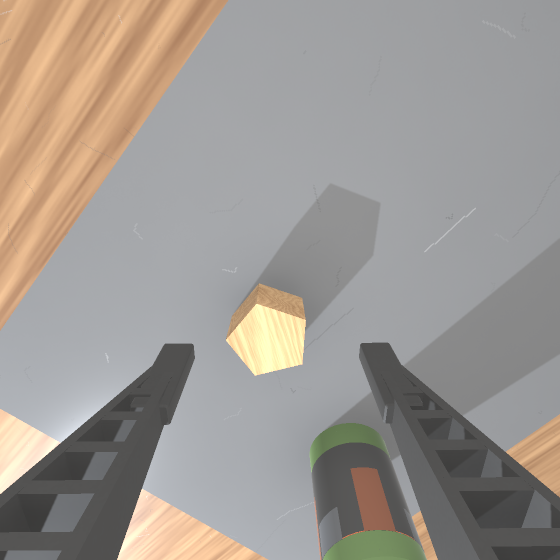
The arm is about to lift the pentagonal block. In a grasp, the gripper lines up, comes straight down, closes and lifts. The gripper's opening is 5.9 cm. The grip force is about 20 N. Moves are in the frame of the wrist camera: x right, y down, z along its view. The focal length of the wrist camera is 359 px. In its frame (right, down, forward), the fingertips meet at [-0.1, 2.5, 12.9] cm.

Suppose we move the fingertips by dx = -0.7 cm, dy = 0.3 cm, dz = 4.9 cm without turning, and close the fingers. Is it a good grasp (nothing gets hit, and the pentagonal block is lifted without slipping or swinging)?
Yes.
